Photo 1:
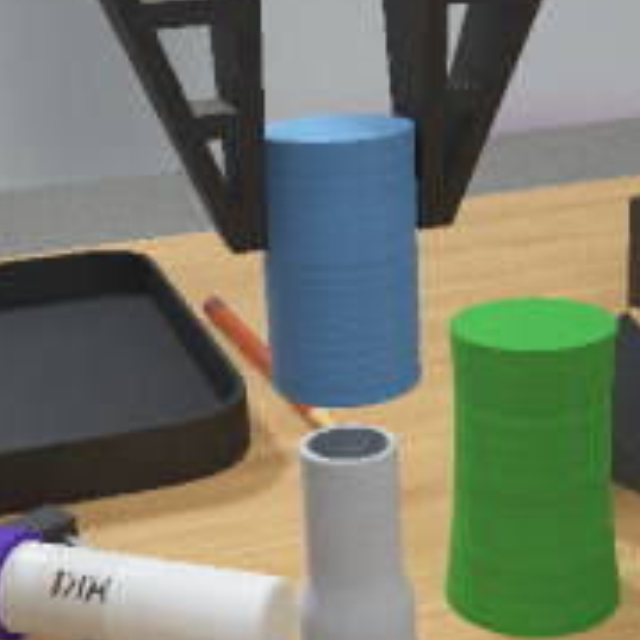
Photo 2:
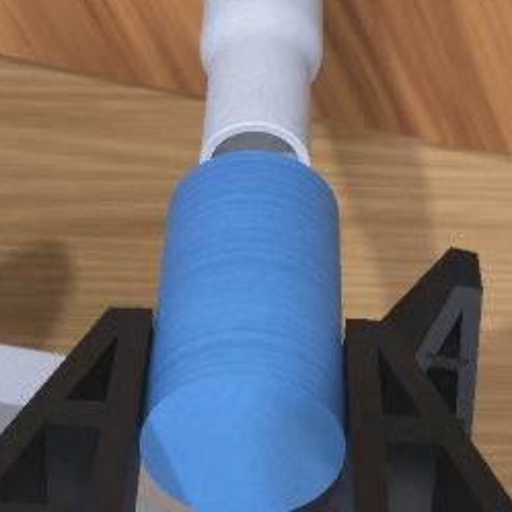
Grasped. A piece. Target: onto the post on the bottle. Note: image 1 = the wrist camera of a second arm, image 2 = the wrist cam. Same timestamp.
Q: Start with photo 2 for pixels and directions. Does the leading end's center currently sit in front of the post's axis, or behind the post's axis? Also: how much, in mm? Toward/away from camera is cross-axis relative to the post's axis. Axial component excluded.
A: 0.1 mm in front

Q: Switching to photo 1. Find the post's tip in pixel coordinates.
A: (348, 442)

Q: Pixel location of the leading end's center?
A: (346, 380)

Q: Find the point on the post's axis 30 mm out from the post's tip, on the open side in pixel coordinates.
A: (335, 202)

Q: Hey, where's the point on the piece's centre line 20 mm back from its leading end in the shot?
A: (338, 218)

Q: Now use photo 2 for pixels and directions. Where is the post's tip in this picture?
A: (254, 167)

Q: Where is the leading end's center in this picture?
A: (253, 216)

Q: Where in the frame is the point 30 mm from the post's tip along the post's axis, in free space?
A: (243, 375)

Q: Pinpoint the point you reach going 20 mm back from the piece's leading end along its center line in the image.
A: (246, 359)

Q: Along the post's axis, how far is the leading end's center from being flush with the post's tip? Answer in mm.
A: 8.1 mm

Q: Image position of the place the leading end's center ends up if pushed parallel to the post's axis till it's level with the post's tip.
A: (256, 167)

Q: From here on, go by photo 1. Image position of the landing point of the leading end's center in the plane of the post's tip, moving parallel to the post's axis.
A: (349, 442)

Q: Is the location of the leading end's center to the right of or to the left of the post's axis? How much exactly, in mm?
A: 0.1 mm right
